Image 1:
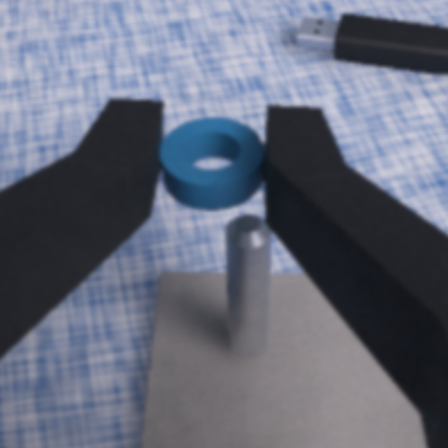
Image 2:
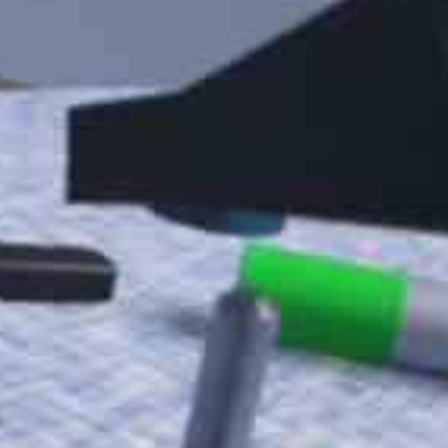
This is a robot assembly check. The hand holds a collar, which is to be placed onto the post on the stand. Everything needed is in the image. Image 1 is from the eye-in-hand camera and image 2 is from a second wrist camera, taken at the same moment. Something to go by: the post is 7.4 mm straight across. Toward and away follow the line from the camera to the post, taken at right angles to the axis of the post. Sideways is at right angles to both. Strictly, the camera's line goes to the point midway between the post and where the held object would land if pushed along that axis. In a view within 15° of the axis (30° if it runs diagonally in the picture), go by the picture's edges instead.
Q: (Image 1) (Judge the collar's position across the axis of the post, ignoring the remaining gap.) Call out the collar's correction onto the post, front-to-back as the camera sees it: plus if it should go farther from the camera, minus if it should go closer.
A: -3 mm
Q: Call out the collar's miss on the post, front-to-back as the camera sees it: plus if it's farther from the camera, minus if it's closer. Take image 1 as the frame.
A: +3 mm
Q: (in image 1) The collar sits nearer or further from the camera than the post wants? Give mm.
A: Further, 3 mm.
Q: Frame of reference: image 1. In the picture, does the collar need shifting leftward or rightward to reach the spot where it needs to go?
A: It needs shifting rightward.
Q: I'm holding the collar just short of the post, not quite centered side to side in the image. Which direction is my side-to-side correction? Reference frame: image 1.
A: Rightward.
